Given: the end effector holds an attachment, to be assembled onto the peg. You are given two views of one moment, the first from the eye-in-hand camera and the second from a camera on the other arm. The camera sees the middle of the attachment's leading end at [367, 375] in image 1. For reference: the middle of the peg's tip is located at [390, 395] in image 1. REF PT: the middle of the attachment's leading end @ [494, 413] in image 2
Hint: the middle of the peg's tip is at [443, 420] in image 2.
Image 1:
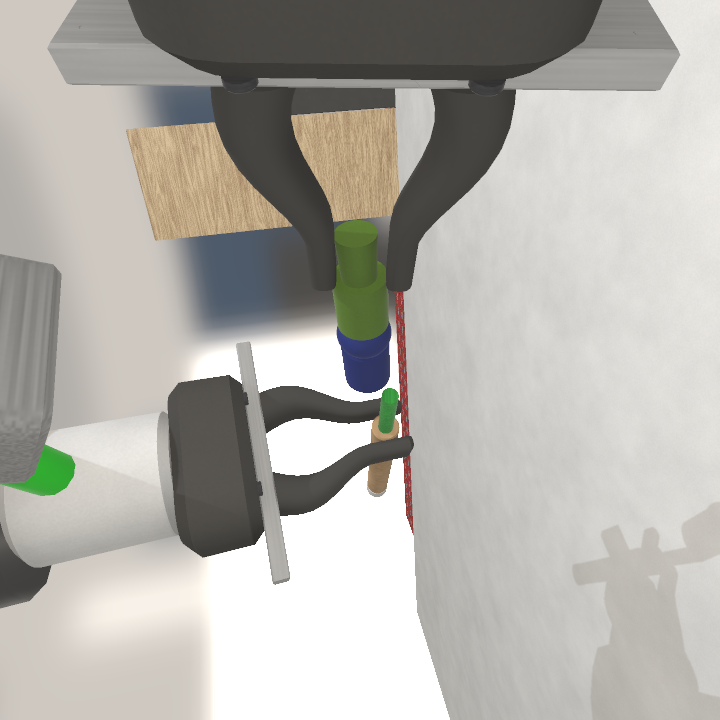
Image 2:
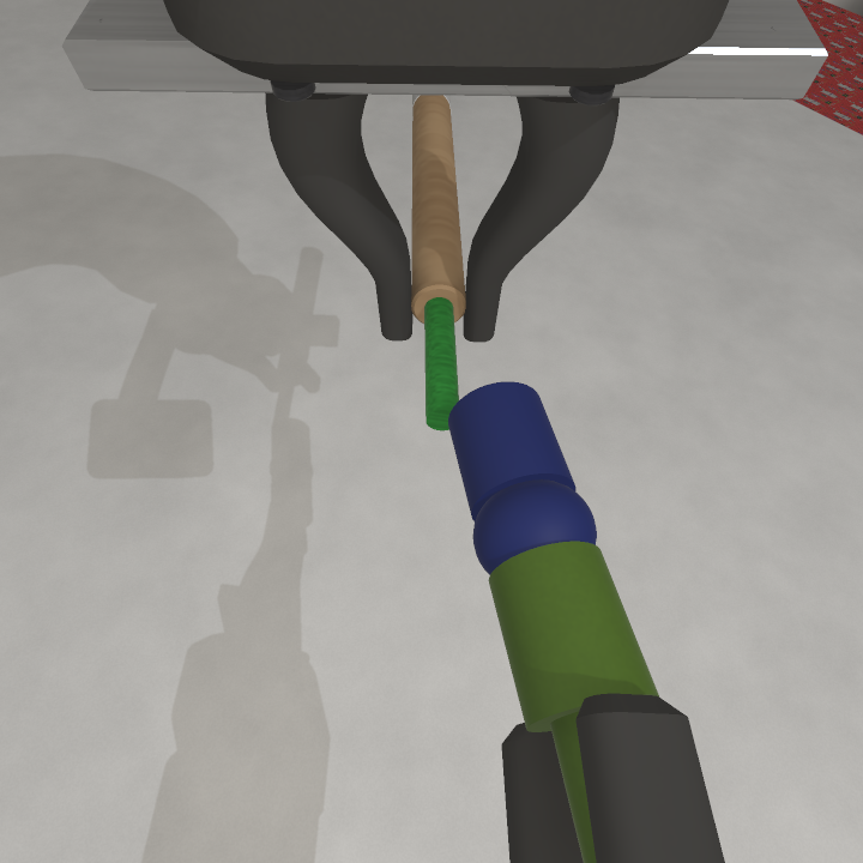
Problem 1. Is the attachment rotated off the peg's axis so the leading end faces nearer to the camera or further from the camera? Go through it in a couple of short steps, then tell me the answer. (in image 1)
If it were straight, the attachment would be seen about 28° from end-on
It's seen about 36° from end-on
Its back end leans 36 - 28 = 8° further from the camera, so its leading end points nearer to the camera
=> nearer
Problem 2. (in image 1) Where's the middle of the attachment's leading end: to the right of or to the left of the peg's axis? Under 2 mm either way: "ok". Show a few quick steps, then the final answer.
Leading end at [367, 375], peg at [390, 395]
Gap along the axis ≈ 3.2 mm
Pushed straight on, it lands at [367, 379]
Its miss has a component of 24.1 px to the left
Scale that way ≈ 2.81 px/mm
Offset = 24.1 / 2.81 = 8.6 mm
=> left
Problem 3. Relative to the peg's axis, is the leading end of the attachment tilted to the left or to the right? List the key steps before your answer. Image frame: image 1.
Leading end at [367, 375]
50 mm back along its center line: [358, 264]
If it were straight, that would be at [371, 284]
The difference has a component of 16.0 px to the left
At about 3.8 px/mm, that's 16.0 / 3.8 = 4.2 mm
Its back end leans asin(4.2 / 50) = 5° that way, so its leading end points to the right
=> right
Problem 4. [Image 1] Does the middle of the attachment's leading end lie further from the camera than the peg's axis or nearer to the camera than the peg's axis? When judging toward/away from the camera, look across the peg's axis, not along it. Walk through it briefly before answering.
Image 1: leading end at [367, 375], peg at [390, 395]
Image 2: leading end at [494, 413], peg at [443, 420]
Let g be the gap along the axis, d the offset away from image 1's camera, and s the offset to the right in image 1
s ≈ -8.6 mm
In image 1 it looks 6.0 mm out along the axis: 0.43 g + 0.9 d + 0.06 s = 6.0
In image 2 it looks -0.9 mm out along the axis: 0.8 g + 0.24 d + 0.55 s = -0.9
Solving: g = 3.1 mm, d = 5.8 mm
=> further
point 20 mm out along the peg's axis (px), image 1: [394, 368]
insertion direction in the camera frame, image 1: [0.00, 0.50, 0.87]
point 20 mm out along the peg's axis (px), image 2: [446, 521]
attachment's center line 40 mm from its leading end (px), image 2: [574, 660]
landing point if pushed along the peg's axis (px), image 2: [492, 398]
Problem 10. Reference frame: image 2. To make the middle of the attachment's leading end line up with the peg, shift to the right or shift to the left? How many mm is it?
left, 8.9 mm
